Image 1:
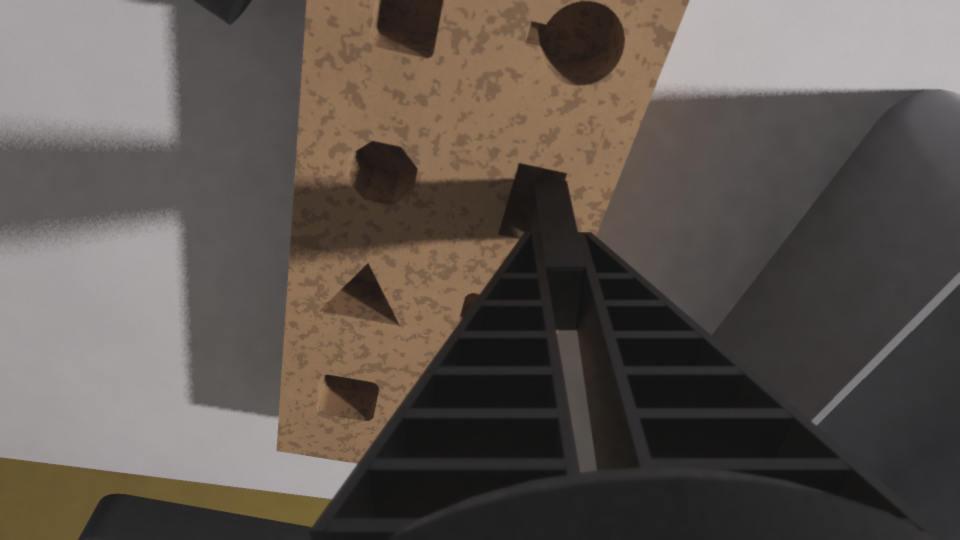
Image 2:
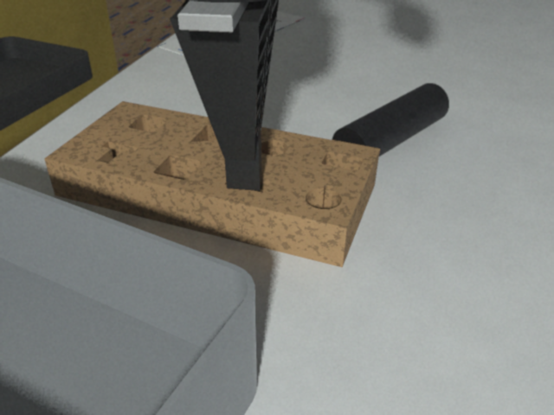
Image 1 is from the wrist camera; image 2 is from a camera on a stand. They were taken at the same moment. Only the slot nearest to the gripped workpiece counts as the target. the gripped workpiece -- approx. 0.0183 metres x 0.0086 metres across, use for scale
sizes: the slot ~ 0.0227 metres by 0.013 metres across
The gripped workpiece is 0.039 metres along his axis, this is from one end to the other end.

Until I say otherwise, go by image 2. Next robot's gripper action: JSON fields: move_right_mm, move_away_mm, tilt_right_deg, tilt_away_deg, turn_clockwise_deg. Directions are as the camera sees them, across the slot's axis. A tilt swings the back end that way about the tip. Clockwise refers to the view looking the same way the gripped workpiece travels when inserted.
{"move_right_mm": 1.9, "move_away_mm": 4.2, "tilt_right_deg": 1, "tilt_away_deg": 1, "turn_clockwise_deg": 13}
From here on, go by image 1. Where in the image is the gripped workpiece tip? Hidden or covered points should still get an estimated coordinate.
(548, 209)
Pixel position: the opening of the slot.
(531, 205)
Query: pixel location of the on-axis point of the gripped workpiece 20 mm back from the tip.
(554, 252)
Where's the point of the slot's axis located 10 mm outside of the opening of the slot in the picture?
(533, 225)
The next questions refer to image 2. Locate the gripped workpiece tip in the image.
(244, 186)
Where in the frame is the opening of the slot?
(247, 182)
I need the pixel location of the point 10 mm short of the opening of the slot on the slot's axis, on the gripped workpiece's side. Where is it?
(247, 166)
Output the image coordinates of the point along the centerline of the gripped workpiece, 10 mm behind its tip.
(243, 170)
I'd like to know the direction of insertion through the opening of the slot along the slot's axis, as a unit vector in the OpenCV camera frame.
[-0.01, 0.80, 0.60]
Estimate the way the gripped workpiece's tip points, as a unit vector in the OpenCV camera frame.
[0.00, 0.79, 0.61]
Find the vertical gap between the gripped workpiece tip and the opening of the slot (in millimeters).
0.3
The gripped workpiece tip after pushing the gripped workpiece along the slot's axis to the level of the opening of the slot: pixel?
(244, 186)
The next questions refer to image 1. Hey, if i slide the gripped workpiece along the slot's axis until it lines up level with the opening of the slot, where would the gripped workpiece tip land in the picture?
(547, 208)
